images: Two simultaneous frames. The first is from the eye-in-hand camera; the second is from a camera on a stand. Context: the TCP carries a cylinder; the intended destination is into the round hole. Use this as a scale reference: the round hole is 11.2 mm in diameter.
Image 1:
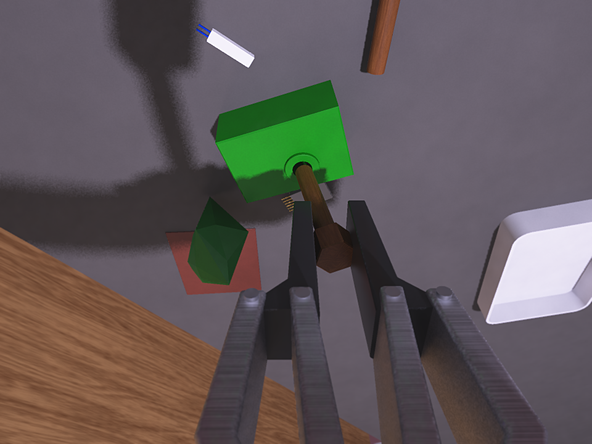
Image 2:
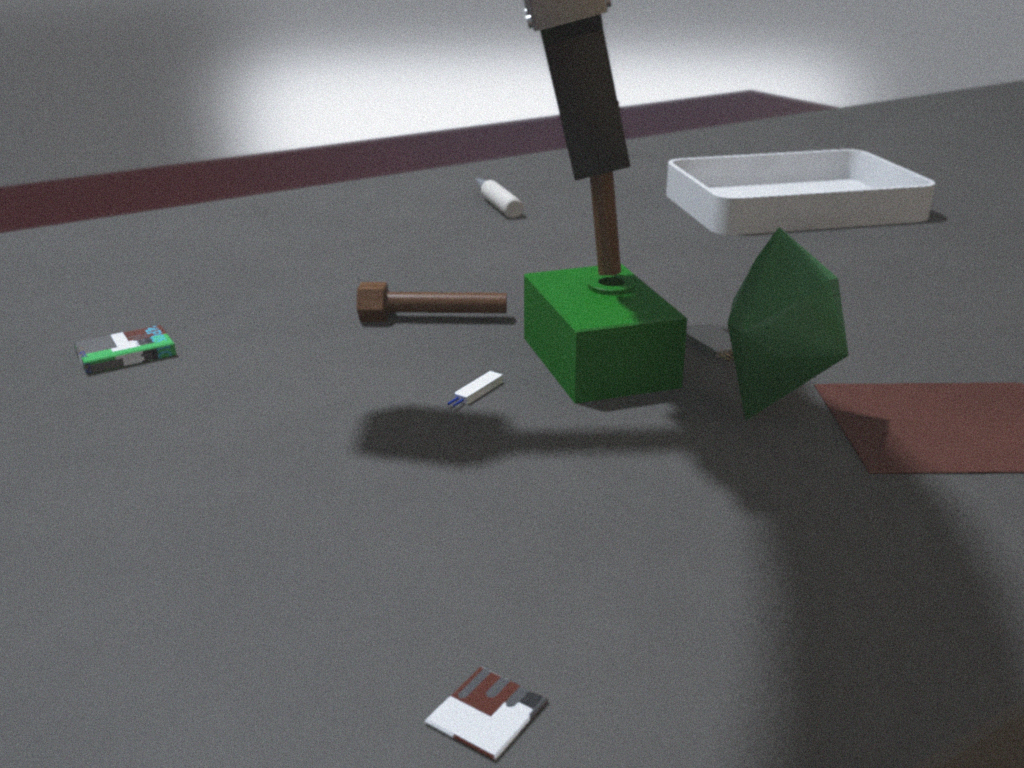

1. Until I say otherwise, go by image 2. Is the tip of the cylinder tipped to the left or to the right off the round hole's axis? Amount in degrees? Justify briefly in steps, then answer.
Tip at (609, 272)
30 mm back along its center line: (603, 200)
If it were straight, that would be at (612, 201)
The difference has a component of 9.0 px to the left
At about 2.5 px/mm, that's 9.0 / 2.5 = 3.6 mm
Its rear end leans asin(3.6 / 30) = 7° that way, so its tip points to the right
So: right, 7 deg

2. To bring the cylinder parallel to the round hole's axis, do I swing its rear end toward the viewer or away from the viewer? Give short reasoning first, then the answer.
If it were straight, the cylinder would be seen about 70° from end-on
It's seen about 76° from end-on
Its rear end leans 76 - 70 = 6° away from the viewer, so its tip points toward the viewer
So: toward
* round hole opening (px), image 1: (302, 169)
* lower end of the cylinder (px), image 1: (303, 172)
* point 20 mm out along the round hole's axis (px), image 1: (305, 192)
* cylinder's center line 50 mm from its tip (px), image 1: (325, 230)
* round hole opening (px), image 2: (611, 281)
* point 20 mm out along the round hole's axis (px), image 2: (613, 234)
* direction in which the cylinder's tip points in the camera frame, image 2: [0.12, 0.93, 0.34]
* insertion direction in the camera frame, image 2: [0.01, 0.90, 0.44]
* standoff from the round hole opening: 3.7 mm
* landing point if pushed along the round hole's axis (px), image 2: (609, 281)
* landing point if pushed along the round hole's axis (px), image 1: (303, 168)
